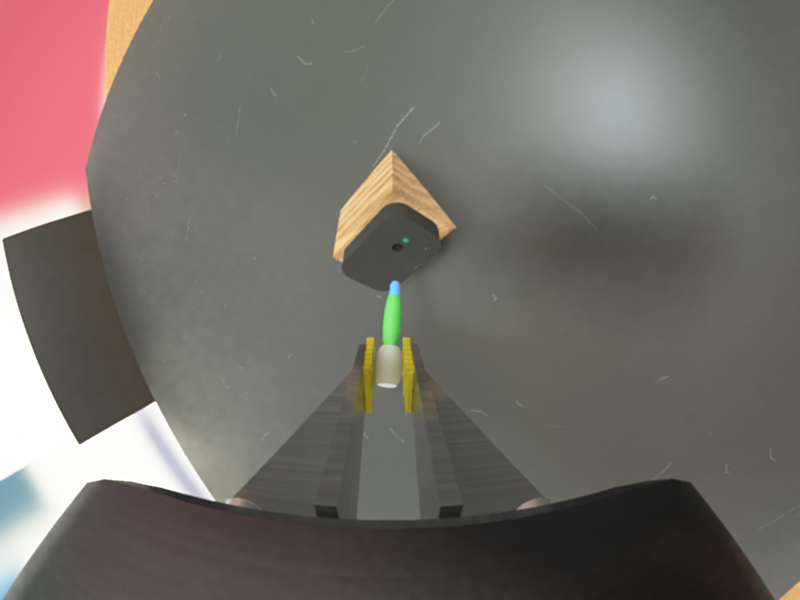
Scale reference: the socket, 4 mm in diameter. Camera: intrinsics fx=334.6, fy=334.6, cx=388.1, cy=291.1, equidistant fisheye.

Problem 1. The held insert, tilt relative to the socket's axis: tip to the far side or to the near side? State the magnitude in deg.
near side, 11.4°
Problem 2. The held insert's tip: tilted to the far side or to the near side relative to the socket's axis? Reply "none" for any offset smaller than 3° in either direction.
near side
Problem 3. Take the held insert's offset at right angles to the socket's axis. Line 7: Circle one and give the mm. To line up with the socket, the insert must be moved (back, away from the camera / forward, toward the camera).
Forward, toward the camera, 4.3 mm
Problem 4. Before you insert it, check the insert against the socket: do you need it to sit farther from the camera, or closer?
Closer
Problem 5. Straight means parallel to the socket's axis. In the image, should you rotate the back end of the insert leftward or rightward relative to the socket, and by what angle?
Rightward, 5.0°
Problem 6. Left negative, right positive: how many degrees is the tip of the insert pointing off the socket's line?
5.0°
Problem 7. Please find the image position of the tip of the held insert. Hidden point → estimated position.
[395, 282]
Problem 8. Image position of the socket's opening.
[397, 247]
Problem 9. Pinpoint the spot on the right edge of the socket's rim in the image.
[402, 247]
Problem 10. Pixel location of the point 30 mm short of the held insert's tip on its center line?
[388, 366]
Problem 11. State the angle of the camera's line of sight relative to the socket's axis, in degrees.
43.3°
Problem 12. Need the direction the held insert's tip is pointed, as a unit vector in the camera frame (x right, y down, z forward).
[0.08, -0.88, 0.46]
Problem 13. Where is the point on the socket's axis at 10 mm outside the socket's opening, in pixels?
[397, 267]
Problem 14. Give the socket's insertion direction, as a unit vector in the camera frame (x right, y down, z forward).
[0.00, -0.78, 0.63]
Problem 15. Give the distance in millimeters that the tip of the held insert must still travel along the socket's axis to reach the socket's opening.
13.3 mm
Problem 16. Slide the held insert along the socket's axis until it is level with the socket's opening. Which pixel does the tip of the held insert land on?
[395, 255]
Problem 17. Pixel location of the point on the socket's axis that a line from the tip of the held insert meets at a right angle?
[398, 274]
